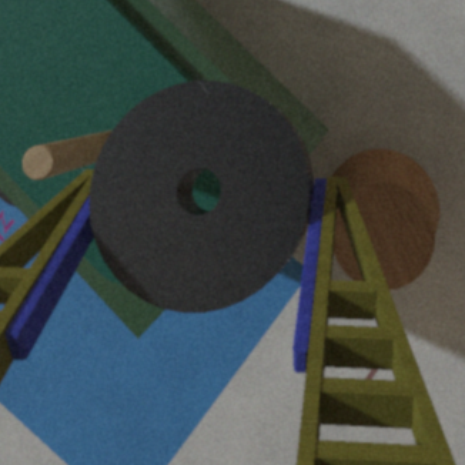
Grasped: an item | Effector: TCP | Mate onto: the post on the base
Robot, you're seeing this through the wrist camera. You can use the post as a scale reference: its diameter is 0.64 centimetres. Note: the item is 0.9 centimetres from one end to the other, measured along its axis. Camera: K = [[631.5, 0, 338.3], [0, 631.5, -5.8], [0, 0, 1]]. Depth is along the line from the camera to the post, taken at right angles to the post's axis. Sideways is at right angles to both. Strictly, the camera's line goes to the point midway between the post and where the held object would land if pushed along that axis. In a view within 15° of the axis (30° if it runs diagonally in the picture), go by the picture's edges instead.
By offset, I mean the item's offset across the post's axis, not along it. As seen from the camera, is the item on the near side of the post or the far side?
near
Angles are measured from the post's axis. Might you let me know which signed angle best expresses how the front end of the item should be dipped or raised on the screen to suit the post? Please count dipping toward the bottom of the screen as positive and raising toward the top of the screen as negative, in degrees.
-7°
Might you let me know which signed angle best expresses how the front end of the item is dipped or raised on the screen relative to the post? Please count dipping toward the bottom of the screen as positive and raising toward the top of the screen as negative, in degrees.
+7°
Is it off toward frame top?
No
